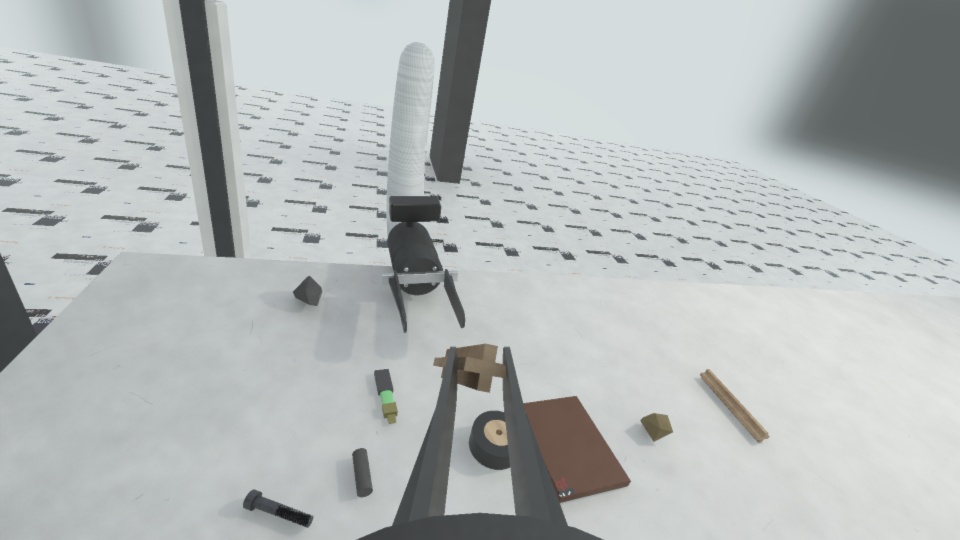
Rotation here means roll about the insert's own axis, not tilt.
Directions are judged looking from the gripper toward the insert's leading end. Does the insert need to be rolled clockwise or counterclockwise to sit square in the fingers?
counterclockwise
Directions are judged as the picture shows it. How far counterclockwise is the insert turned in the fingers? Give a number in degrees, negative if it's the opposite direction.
-11
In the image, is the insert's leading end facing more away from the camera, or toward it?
away
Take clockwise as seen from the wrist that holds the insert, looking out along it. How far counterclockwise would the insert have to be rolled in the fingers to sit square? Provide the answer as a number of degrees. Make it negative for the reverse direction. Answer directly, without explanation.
11
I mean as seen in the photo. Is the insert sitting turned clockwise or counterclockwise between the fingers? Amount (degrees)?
11 deg clockwise
